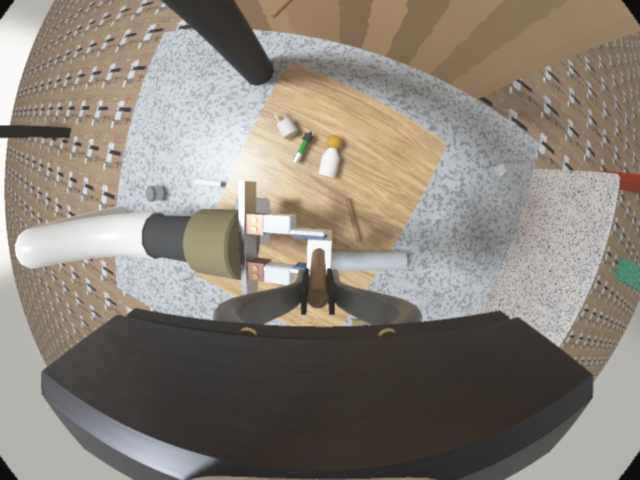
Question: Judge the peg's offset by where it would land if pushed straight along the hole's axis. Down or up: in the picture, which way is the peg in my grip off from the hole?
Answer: up
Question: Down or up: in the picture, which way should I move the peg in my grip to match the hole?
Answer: down
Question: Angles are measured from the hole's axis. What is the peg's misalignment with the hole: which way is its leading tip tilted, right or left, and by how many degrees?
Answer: Left, 3 degrees
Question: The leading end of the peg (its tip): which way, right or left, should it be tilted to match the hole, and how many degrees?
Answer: Right, 3°
